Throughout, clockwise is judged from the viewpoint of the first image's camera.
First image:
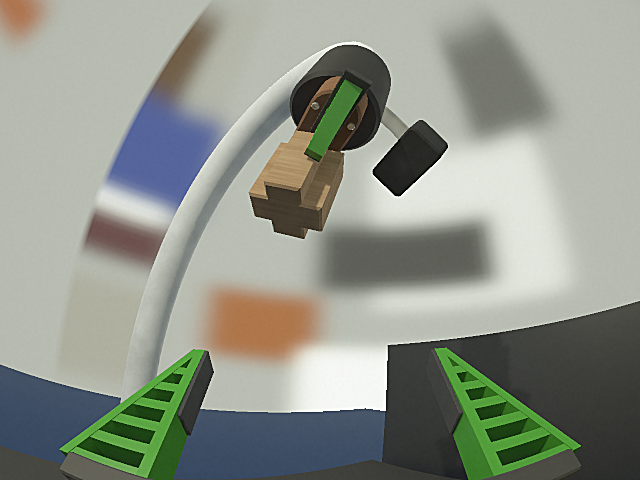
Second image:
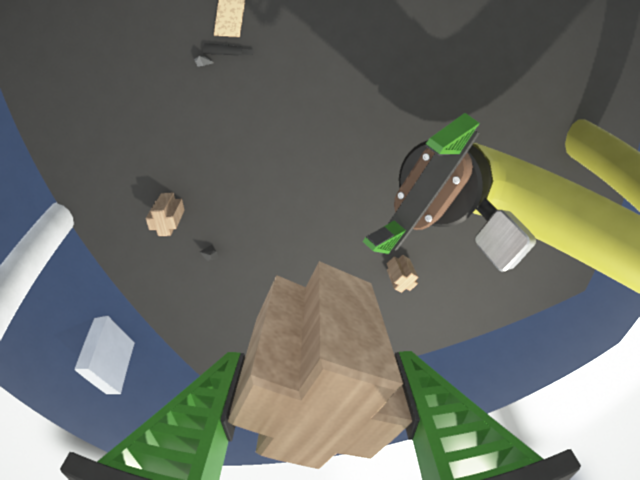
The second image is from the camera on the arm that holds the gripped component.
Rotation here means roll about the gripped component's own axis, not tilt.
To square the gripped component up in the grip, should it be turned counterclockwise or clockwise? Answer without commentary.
clockwise
